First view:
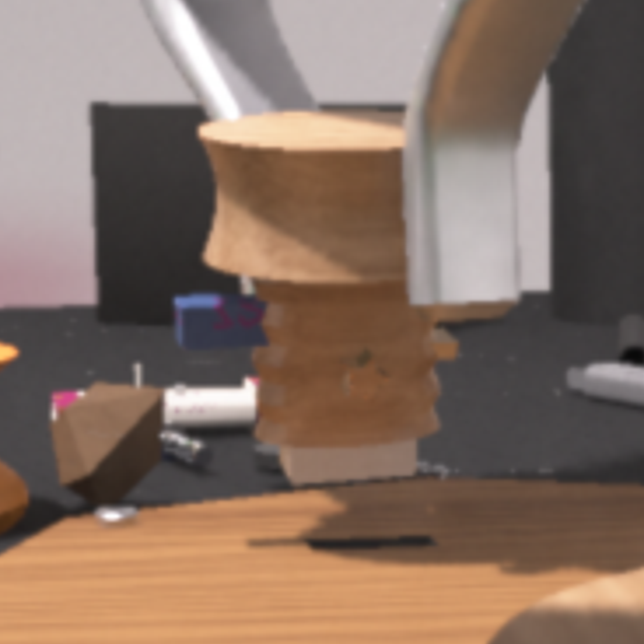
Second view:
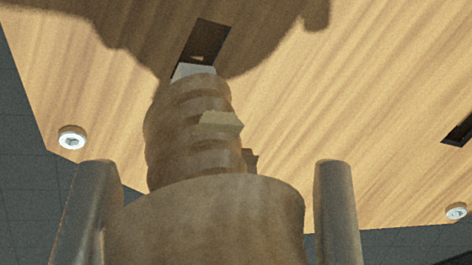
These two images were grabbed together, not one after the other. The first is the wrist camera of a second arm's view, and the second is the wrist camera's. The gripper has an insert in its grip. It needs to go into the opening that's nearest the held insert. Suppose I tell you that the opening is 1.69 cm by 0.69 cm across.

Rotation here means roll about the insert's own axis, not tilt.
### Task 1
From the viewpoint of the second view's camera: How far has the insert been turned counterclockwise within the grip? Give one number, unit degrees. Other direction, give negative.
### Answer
-23
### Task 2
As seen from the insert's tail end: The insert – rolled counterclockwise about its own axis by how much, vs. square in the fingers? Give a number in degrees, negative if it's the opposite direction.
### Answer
-23
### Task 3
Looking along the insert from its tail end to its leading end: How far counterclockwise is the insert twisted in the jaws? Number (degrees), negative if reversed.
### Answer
-23
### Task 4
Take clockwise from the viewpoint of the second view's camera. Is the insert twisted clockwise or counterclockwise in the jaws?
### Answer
clockwise
